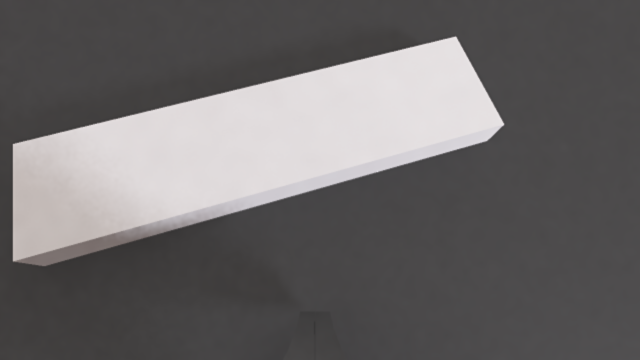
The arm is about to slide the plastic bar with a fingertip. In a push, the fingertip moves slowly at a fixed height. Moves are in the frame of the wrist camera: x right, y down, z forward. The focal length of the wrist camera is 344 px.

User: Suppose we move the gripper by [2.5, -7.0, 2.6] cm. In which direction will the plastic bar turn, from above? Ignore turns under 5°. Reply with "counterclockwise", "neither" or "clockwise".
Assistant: counterclockwise

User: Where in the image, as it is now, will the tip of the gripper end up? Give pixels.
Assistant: [379, 120]

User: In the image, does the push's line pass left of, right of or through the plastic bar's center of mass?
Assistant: Right of it

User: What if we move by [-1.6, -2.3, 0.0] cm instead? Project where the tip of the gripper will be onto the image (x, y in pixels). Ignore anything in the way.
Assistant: [266, 248]

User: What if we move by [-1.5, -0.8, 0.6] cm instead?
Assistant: [272, 289]
